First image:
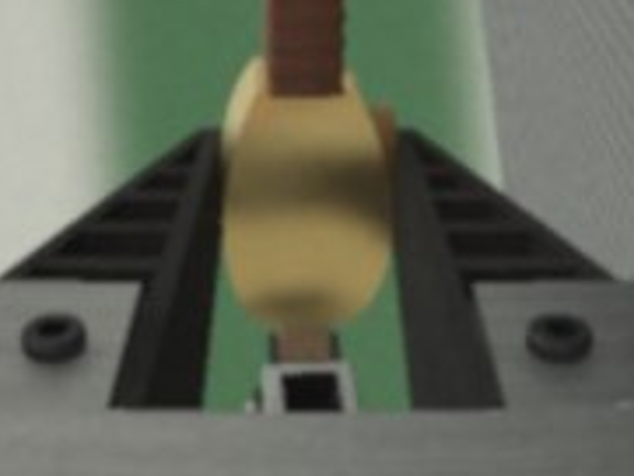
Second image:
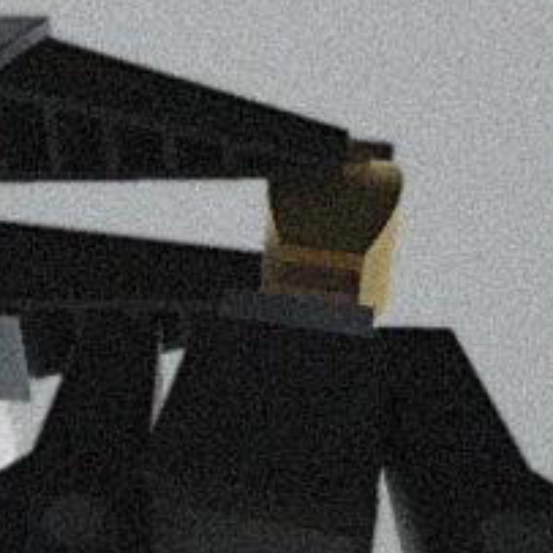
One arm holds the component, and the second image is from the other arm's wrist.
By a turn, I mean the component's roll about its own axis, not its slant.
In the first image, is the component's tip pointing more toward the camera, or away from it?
away
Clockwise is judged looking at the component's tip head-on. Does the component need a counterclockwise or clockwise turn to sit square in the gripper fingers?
counterclockwise
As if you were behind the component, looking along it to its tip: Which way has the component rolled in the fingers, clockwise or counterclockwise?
counterclockwise
